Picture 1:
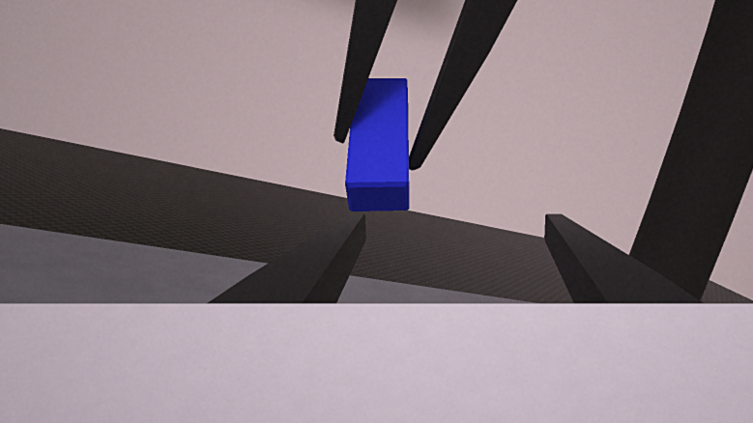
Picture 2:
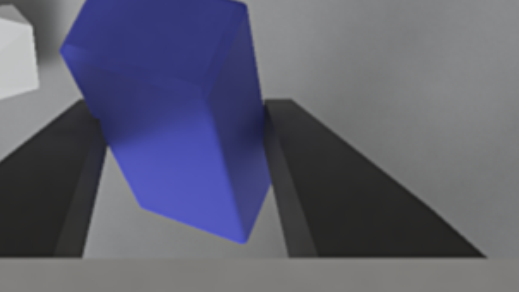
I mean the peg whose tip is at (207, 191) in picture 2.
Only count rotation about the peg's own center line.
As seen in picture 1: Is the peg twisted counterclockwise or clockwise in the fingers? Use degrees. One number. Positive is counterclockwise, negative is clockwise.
23
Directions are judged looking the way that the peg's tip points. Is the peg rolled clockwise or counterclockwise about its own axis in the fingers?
clockwise
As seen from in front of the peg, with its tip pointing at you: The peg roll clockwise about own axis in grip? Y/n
no
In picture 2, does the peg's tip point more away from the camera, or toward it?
away
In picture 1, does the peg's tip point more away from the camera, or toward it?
toward
